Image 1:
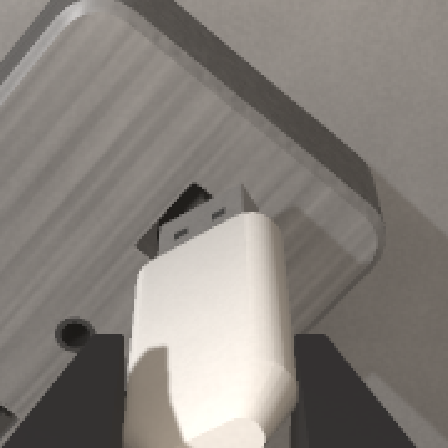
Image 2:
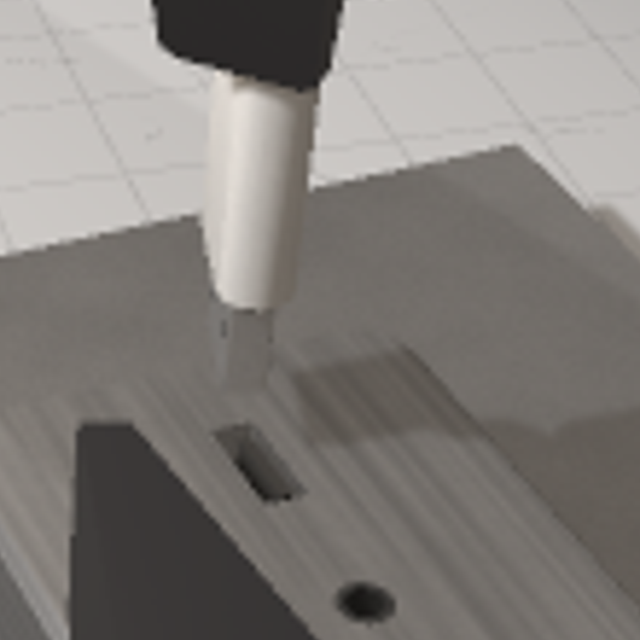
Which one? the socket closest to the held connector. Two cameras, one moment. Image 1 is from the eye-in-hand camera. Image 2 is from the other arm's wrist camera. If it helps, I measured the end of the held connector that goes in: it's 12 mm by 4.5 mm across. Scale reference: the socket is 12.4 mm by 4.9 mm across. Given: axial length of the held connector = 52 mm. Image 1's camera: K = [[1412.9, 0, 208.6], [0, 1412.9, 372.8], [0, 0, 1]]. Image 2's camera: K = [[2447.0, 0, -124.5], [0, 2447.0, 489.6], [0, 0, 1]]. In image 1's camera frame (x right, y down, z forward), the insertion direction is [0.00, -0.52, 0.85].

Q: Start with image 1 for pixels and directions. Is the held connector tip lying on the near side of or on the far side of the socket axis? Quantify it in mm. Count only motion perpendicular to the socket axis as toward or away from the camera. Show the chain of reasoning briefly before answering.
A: Image 1: tip at [209, 218], socket at [177, 224]
Image 2: tip at [236, 356], socket at [258, 462]
Let g be the gap along the axis, d the offset away from image 1's camera, and s the offset to the right in image 1
s ≈ 4.1 mm
In image 1 it looks -1.0 mm out along the axis: 0.43 g + 0.9 d - 0.02 s = -1.0
In image 2 it looks 10.3 mm out along the axis: 0.78 g - 0.22 d + 0.59 s = 10.3
Solving: g = 8.7 mm, d = -5.2 mm
Final answer: 5.2 mm to the near side
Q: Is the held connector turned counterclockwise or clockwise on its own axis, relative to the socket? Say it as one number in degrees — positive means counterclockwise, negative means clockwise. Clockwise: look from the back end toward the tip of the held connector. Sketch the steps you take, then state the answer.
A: Across its tip, its midline runs from [168, 240] to [250, 195]
Matched to the socket, that would run from [178, 250] to [240, 184]
So it's rolled about 19° clockwise
Final answer: -19
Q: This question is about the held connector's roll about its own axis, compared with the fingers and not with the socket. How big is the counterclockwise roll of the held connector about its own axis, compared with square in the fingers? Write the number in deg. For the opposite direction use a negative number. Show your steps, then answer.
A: Across its tip, its midline runs from [168, 240] to [250, 195]
Square in the fingers, that would run from [161, 218] to [257, 218]
So it's rolled about 31° counterclockwise
Final answer: 31
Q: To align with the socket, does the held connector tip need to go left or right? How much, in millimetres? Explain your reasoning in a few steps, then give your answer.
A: Tip at [209, 218], socket at [177, 224]
Gap along the axis ≈ 8.7 mm
Pushed straight in, it lands at [209, 189]
Its miss has a component of 30.9 px right
Scale that way ≈ 7.58 px/mm
Offset = 30.9 / 7.58 = 4.1 mm
Final answer: 4.1 mm left
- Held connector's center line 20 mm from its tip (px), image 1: [209, 293]
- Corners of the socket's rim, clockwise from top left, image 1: [193, 180], [222, 203], [162, 267], [133, 246]
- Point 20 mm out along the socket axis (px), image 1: [174, 296]
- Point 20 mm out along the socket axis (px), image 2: [277, 301]
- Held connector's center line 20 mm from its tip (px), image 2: [254, 189]
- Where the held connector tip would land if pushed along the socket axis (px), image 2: [229, 424]
